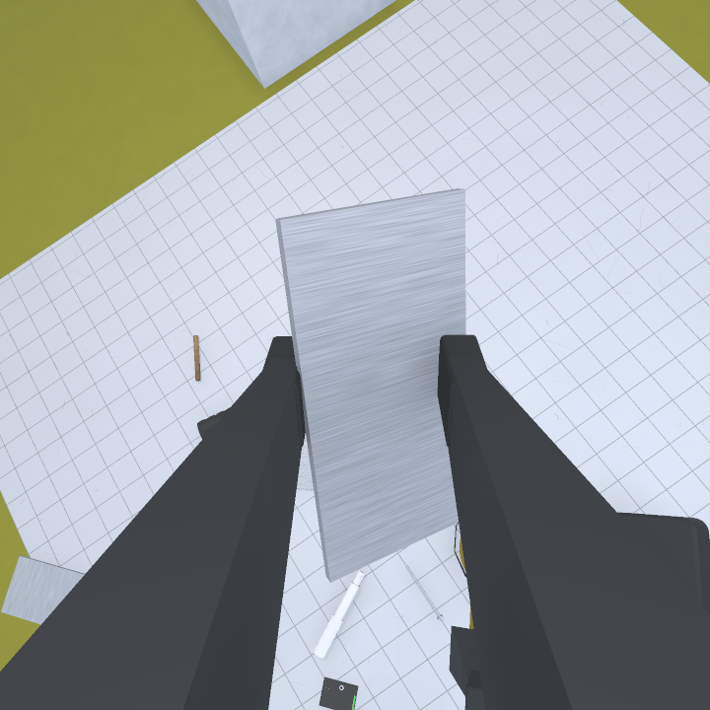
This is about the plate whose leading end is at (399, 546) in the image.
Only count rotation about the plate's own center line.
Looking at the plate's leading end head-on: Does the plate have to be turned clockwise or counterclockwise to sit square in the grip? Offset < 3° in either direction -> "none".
counterclockwise
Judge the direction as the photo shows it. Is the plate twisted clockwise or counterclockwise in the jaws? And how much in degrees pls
counterclockwise, 30°
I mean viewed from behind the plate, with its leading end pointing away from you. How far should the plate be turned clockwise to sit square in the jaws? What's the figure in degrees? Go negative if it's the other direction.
30
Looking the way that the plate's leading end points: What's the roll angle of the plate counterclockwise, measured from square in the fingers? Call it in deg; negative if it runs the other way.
30
